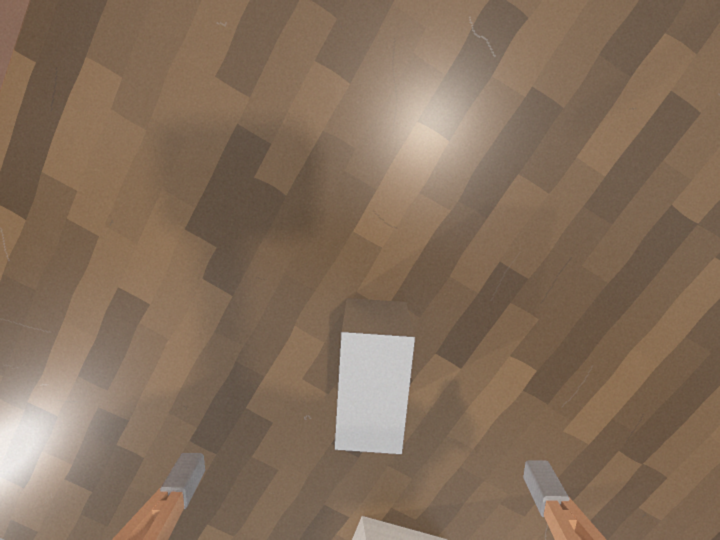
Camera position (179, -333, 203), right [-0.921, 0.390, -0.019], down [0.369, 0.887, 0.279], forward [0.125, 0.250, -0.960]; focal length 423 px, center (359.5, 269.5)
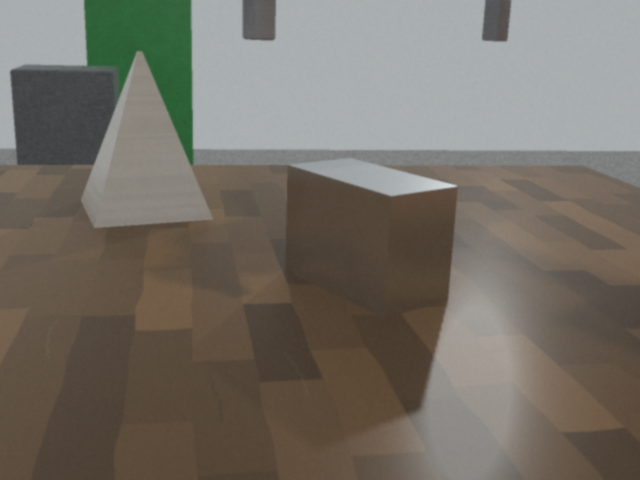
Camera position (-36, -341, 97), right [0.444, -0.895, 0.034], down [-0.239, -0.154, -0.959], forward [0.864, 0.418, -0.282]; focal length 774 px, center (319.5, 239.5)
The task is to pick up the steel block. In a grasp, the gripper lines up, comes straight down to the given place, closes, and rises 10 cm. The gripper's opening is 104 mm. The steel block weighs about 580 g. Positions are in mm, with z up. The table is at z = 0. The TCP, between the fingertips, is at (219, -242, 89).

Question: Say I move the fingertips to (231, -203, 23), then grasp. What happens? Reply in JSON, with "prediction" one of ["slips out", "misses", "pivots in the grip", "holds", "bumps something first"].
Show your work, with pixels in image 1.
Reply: Open fingertips: (270, 437) and (477, 441)
Their height above the table: 23 mm
Way in: clear.
Between the pads: nothing. They close 5 mm to the side of it.
Answer: {"prediction": "misses"}
